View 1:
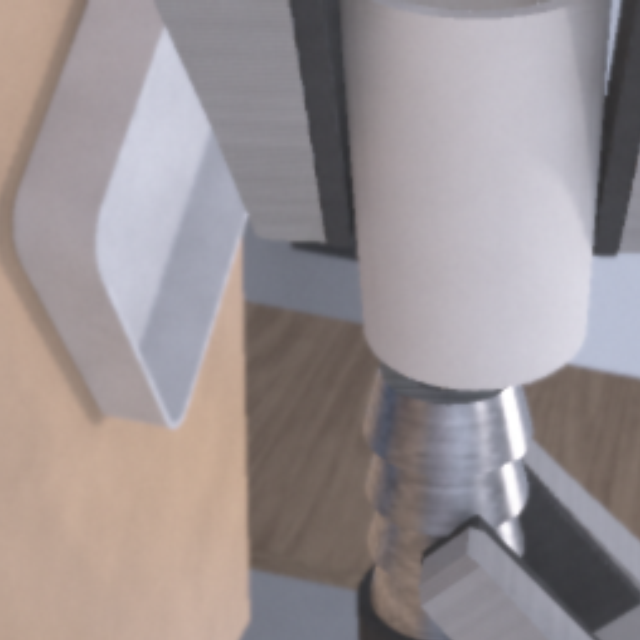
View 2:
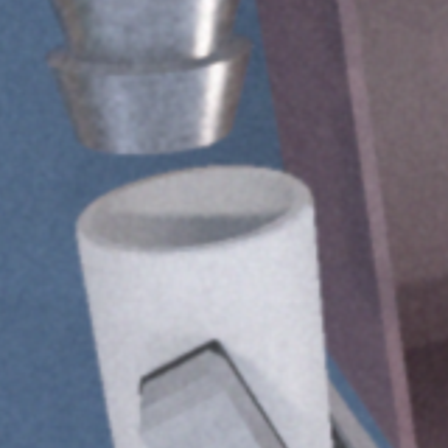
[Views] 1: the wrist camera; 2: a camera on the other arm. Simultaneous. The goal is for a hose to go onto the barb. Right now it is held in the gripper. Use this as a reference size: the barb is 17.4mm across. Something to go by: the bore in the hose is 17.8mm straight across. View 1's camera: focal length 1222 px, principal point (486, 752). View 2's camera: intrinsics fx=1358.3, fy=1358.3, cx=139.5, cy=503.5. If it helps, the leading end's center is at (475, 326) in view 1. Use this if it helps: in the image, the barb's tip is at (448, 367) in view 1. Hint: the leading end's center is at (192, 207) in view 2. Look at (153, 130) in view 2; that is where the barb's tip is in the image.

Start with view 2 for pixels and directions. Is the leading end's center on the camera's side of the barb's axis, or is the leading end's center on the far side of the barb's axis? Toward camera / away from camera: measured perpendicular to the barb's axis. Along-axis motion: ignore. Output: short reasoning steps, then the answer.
View 2: leading end at (192, 207), barb at (153, 130)
View 1: leading end at (475, 326), barb at (448, 367)
Let g be the gap along the axis, d the offset away from view 2's camera, and s the offset to the right in view 2
s ≈ 3.0 mm
In view 2 it looks 6.6 mm out along the axis: 0.96 g - 0.27 d = 6.6
In view 1 it looks 2.4 mm across the axis (right is positive): -1.0 d - 0.07 s = 2.4
Solving: g = 6.1 mm, d = -2.6 mm
Answer: camera's side
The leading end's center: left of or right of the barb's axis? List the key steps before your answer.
Leading end at (192, 207), barb at (153, 130)
Gap along the axis ≈ 6.1 mm
Pushed straight on, it lands at (189, 137)
Its miss has a component of 35.4 px right
Scale that way ≈ 11.72 px/mm
Offset = 35.4 / 11.72 = 3.0 mm
Answer: right
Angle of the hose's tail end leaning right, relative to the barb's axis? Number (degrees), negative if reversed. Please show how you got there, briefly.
Leading end at (192, 207)
10 mm back along its center line: (205, 311)
If it were straight, that would be at (197, 313)
The difference has a component of 8.7 px right
At about 11.05 px/mm, that's 8.7 / 11.05 = 0.8 mm
Its tail end leans asin(0.8 / 10) = 5° that way, so its leading end points left
Answer: 5
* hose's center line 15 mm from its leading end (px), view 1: (475, 165)
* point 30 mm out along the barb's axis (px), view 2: (171, 436)
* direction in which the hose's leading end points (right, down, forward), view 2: [-0.14, -0.84, -0.53]
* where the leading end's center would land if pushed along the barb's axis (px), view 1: (473, 385)
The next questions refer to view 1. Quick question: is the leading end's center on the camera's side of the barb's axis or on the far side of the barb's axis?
camera's side
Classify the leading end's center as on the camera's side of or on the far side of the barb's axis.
camera's side
